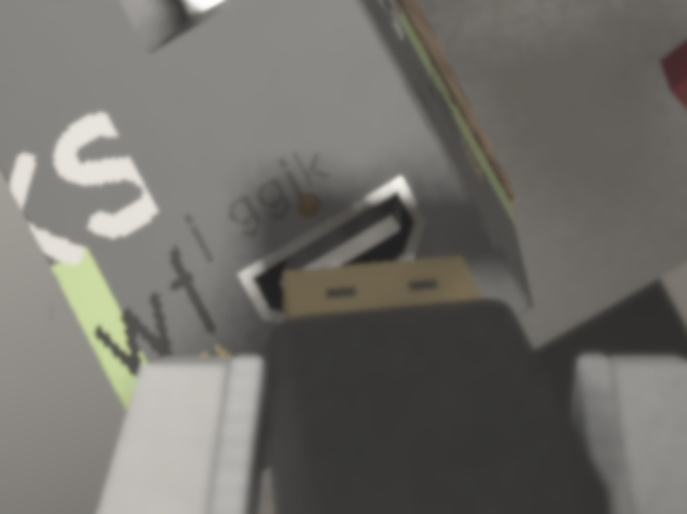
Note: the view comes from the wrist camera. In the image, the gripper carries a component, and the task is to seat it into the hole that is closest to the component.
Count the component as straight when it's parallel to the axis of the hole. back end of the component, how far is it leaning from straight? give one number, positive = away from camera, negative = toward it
+2°
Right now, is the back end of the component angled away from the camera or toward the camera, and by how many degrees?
Away from the camera, 2 degrees
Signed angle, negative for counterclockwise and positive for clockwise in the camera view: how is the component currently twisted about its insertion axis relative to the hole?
30°
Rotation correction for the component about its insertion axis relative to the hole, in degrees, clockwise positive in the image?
-30
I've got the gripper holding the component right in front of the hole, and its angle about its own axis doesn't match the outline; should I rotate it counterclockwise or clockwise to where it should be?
Rotate it 30° counterclockwise.
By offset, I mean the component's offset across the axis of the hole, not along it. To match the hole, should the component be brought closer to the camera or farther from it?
Farther
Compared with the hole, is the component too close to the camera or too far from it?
Too close
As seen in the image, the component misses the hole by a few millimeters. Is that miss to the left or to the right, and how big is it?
To the right, 3.1 mm
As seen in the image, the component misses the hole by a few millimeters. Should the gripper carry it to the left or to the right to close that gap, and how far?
To the left, 3.1 mm
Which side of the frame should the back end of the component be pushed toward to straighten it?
Left
